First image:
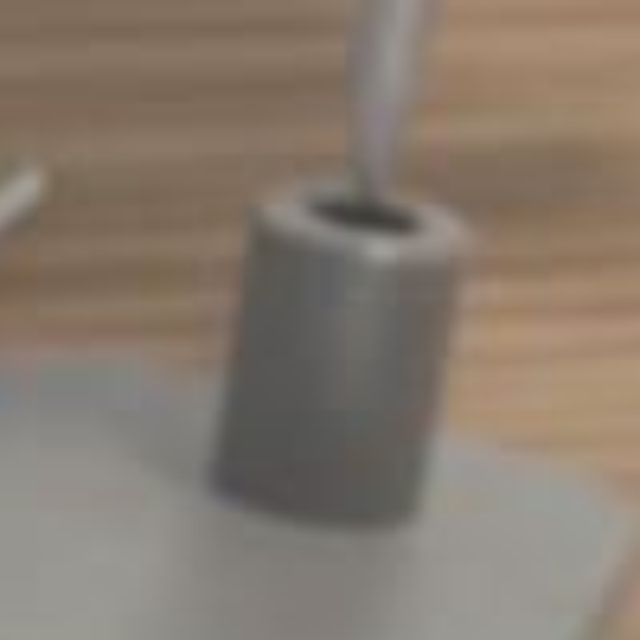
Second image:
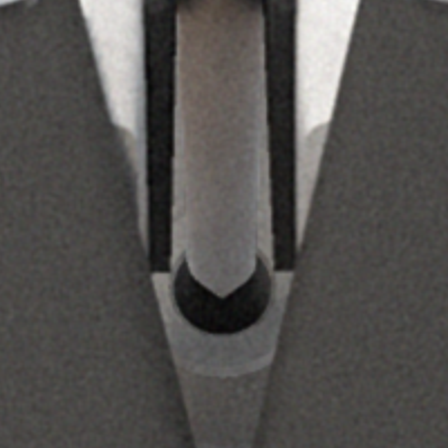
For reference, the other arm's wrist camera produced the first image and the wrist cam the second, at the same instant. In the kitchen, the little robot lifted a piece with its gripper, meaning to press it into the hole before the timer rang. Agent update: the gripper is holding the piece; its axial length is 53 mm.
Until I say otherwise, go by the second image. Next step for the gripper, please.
It's lined up and straight, so push it straight in.
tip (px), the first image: [362, 207]
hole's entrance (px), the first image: [364, 213]
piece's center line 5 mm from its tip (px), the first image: [384, 88]
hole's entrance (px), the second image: [222, 286]
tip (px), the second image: [222, 292]
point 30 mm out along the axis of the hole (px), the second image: [220, 41]
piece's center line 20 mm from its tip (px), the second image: [221, 140]
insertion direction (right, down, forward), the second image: [-0.01, 0.50, 0.87]
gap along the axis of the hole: 0 mm
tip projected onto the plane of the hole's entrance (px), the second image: [222, 293]
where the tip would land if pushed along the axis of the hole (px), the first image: [362, 210]
